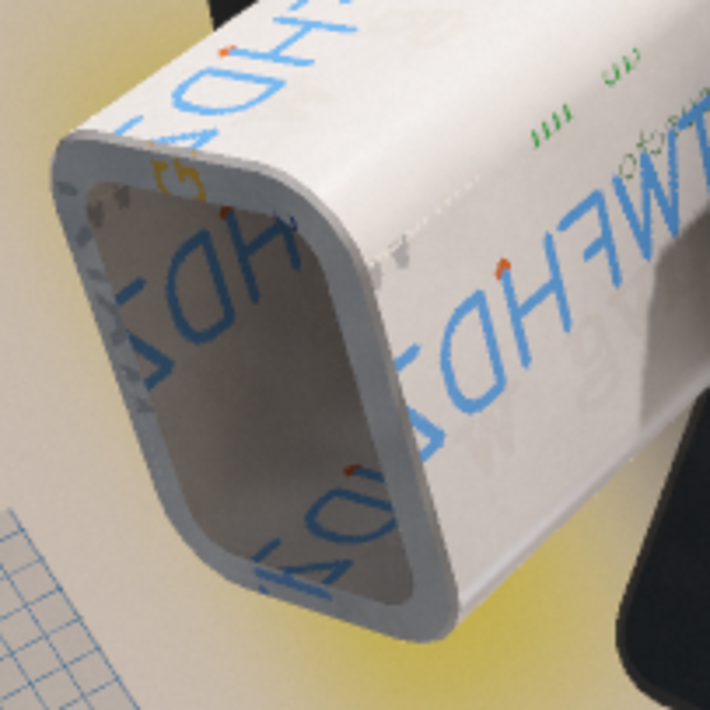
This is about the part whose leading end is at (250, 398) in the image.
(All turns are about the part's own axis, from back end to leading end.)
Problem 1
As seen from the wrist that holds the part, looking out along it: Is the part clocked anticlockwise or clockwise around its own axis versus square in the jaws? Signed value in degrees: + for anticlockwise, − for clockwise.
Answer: -12
